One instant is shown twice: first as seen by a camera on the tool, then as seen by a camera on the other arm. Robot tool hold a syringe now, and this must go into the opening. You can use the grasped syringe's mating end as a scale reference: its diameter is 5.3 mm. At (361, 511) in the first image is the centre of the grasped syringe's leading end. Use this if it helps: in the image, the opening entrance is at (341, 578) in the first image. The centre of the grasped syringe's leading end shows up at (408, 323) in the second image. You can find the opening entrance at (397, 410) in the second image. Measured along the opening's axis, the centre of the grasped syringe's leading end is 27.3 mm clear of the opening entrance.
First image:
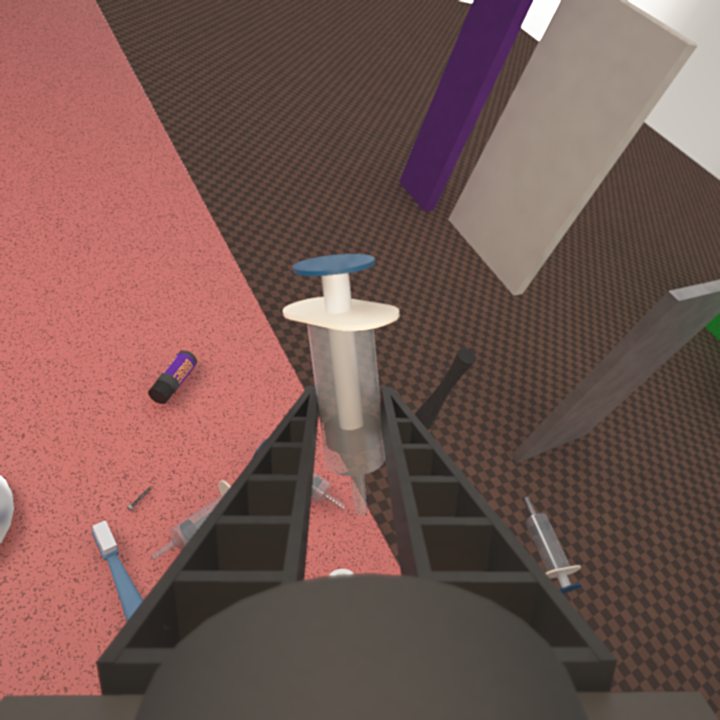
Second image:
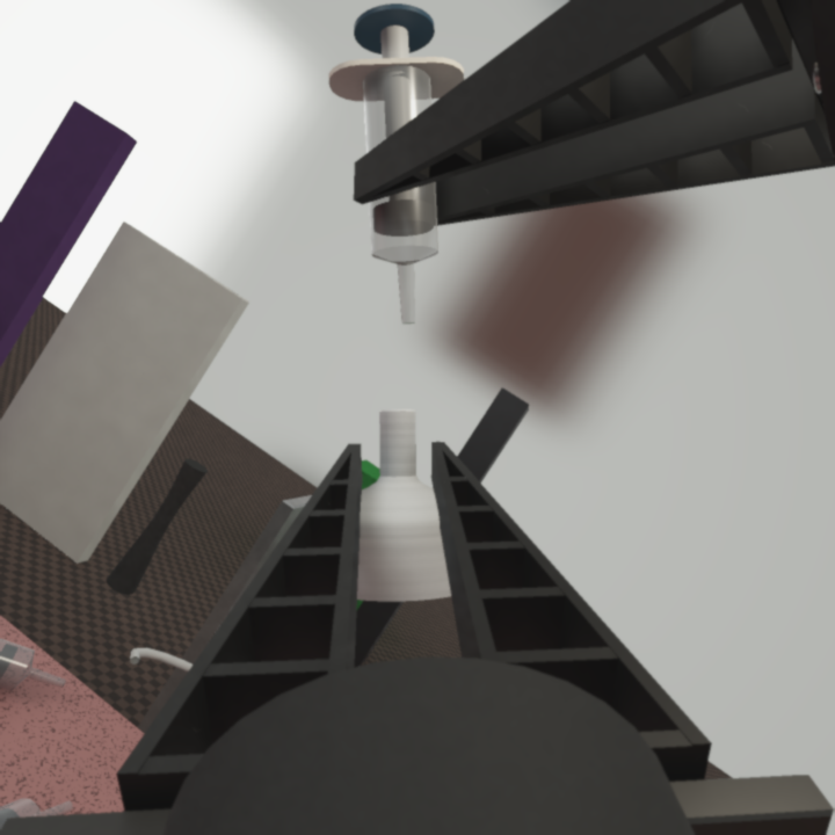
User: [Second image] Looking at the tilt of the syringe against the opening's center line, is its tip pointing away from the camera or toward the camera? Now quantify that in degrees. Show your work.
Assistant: Tip at (408, 323)
50 mm back along its center line: (400, 160)
If it were straight, that would be at (406, 163)
The difference has a component of 3.4 px toward the camera
At about 1.37 px/mm, that's 3.4 / 1.37 = 2.5 mm
Its rear end leans asin(2.5 / 50) = 3° that way, so its tip points away from the camera
Final answer: Away, 3°
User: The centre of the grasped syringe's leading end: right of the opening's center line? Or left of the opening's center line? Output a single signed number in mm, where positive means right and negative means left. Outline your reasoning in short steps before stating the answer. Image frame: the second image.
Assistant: Tip at (408, 323), opening at (397, 410)
Gap along the axis ≈ 27.3 mm
Pushed straight in, it lands at (409, 411)
Its miss has a component of 12.2 px right
Scale that way ≈ 3.3 px/mm
Offset = 12.2 / 3.3 = 3.7 mm
Final answer: +3.7
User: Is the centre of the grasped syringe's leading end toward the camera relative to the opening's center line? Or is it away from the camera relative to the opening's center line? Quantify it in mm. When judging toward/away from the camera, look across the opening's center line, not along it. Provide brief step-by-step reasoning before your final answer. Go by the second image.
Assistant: The second image: tip at (408, 323), opening at (397, 410)
The first image: tip at (361, 511), opening at (341, 578)
Let g be the gap along the axis, d the offset away from the second image's camera, and s the offset to the right in the second image
s ≈ 3.7 mm
In the second image it looks 27.0 mm out along the axis: 1.0 g - 0.04 d = 27.0
In the first image it looks 8.3 mm across the axis (right is positive): 0.76 d + 0.64 s = 8.3
Solving: g = 27.3 mm, d = 7.8 mm
Final answer: Away, 7.8 mm
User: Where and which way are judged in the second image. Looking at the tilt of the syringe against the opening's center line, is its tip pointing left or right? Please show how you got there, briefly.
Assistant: Tip at (408, 323)
50 mm back along its center line: (400, 160)
If it were straight, that would be at (406, 163)
The difference has a component of 5.9 px left
At about 3.22 px/mm, that's 5.9 / 3.22 = 1.8 mm
Its rear end leans asin(1.8 / 50) = 2° that way, so its tip points right
Final answer: Right
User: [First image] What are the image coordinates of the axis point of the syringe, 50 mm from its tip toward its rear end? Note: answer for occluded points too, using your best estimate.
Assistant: (347, 383)
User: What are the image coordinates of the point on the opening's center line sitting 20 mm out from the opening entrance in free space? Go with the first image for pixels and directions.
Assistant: (339, 533)
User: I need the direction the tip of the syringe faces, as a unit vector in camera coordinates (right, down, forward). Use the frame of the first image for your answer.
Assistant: [0.09, 0.93, 0.35]
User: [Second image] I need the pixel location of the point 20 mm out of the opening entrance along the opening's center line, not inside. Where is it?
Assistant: (396, 343)
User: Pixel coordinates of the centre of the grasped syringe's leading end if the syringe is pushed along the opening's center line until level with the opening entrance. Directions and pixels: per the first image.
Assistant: (363, 572)
